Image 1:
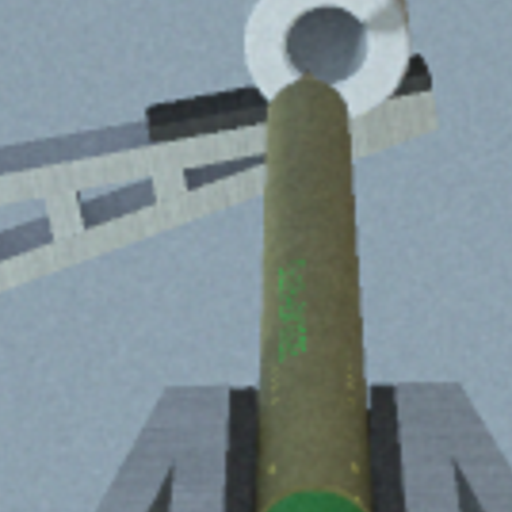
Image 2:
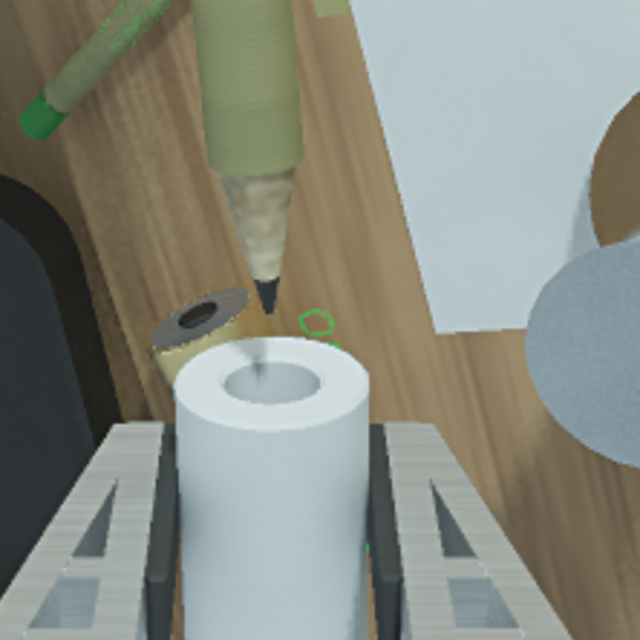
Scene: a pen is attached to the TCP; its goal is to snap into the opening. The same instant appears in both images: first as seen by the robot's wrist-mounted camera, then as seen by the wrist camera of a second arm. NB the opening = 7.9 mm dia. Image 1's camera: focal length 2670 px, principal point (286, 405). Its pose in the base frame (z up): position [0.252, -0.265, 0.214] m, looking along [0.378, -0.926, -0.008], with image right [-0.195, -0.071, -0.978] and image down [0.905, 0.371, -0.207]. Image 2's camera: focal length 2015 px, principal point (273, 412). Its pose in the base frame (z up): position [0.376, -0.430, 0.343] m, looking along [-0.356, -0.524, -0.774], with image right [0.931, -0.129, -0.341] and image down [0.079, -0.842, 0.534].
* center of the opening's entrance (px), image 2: (272, 378)
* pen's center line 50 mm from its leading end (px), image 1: (310, 269)
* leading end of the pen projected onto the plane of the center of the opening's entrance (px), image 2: (270, 390)
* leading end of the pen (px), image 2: (269, 312)
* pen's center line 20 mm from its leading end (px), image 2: (247, 69)
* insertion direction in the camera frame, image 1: [0.00, -0.47, 0.88]
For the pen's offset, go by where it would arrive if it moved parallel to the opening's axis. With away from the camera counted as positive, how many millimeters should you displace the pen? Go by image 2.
2 mm
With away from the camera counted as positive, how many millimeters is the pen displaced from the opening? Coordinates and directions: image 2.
-2 mm
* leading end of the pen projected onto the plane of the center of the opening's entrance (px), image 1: (306, 48)
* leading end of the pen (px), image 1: (307, 75)
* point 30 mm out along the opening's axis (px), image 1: (333, 168)
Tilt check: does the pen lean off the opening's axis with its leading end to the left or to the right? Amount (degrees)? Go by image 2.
right, 4 deg
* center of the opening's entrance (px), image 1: (327, 46)
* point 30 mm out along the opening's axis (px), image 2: (266, 22)
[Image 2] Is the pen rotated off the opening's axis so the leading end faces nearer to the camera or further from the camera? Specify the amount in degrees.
0 deg
